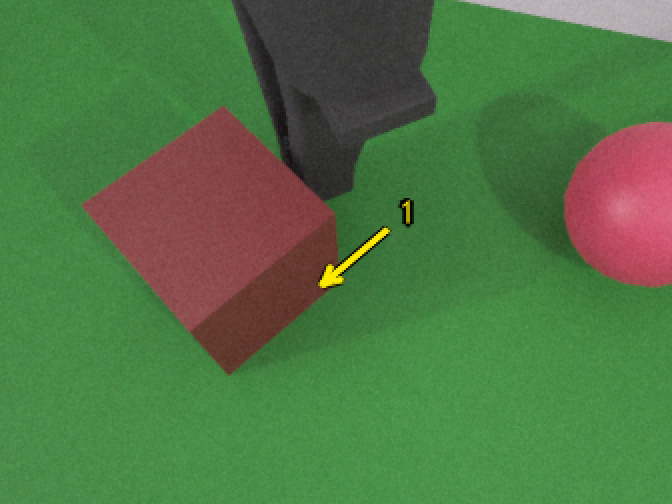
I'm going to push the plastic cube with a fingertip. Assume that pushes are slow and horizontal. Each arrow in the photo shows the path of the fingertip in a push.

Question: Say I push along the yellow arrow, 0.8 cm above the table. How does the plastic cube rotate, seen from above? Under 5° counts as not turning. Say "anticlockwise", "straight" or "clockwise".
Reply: clockwise
